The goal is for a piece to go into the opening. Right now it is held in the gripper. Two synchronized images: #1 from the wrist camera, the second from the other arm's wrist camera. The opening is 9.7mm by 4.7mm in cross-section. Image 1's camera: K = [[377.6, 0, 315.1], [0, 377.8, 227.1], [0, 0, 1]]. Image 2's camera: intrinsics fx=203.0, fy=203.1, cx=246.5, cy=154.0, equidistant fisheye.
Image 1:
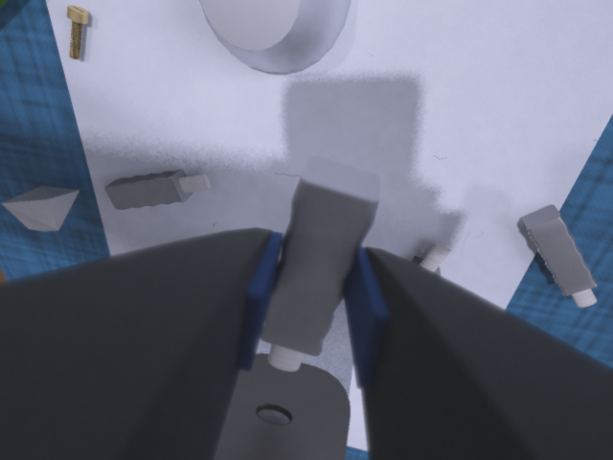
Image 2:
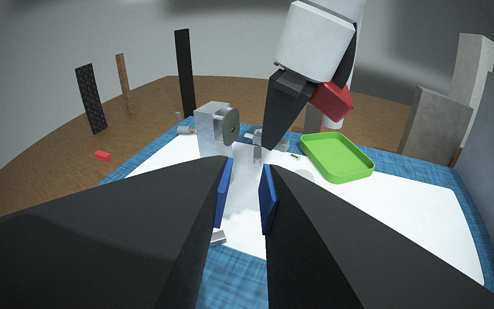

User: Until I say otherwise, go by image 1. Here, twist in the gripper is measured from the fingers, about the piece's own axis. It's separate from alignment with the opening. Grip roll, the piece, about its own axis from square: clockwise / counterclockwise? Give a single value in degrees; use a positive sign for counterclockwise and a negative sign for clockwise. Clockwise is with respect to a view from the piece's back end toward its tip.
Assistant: -6

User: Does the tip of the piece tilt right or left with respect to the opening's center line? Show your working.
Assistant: Tip at [283, 364]
50 mm back along its center line: [333, 206]
If it were straight, that would be at [314, 200]
The difference has a component of 20.1 px right
At about 5.41 px/mm, that's 20.1 / 5.41 = 3.7 mm
Its back end leans asin(3.7 / 50) = 4° that way, so its tip points left
=> left

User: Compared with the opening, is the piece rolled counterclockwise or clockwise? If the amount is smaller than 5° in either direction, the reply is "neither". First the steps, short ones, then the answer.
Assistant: Across its tip, its midline runs from [268, 360] to [297, 368]
Matched to the opening, that would run from [268, 359] to [297, 369]
So it's rolled about 2° counterclockwise
=> neither

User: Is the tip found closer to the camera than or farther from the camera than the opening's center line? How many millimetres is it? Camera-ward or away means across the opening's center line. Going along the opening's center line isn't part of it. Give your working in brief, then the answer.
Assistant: Image 1: tip at [283, 364], opening at [274, 414]
Image 2: tip at [245, 134], opening at [233, 129]
Let g be the gap along the axis, d the offset away from image 1's camera, and s the offset to the right in image 1
s ≈ -0.1 mm
In image 1 it looks 11.8 mm out along the axis: 0.48 g + 0.88 d = 11.8
In image 2 it looks 16.6 mm out along the axis: 0.89 g + 0.27 d - 0.37 s = 16.6
Solving: g = 17.4 mm, d = 3.9 mm
=> 3.9 mm farther

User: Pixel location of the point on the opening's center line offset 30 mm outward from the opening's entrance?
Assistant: [287, 345]

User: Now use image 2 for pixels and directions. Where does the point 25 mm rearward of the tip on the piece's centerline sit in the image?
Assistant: [263, 139]

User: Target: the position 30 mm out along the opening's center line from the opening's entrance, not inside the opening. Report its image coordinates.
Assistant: [254, 134]

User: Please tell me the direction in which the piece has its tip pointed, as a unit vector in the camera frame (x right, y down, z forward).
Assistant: [-0.86, -0.27, 0.43]

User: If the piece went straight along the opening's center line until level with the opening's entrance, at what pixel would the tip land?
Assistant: [233, 132]

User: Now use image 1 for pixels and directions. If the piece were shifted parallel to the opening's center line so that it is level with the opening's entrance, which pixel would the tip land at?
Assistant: [276, 401]

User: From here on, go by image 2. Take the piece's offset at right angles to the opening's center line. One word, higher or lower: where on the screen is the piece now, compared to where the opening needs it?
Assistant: lower

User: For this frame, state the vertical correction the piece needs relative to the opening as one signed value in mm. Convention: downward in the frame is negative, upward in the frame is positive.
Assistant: +3.0 mm

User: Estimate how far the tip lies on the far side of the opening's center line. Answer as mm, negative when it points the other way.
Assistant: 2.4

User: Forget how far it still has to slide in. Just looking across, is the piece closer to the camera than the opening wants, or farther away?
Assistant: farther away
